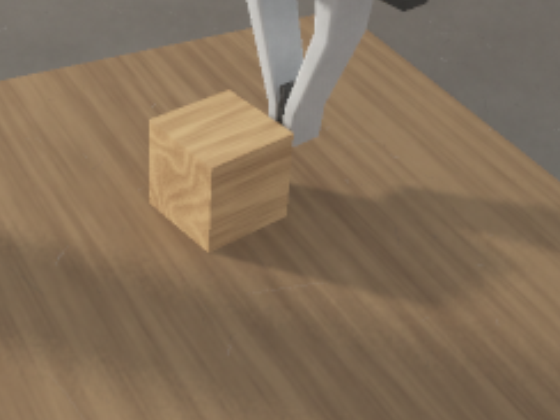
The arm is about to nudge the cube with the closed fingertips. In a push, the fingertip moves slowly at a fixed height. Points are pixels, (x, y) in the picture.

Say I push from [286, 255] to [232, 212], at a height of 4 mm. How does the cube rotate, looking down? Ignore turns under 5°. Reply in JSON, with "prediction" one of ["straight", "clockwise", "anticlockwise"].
{"prediction": "straight"}
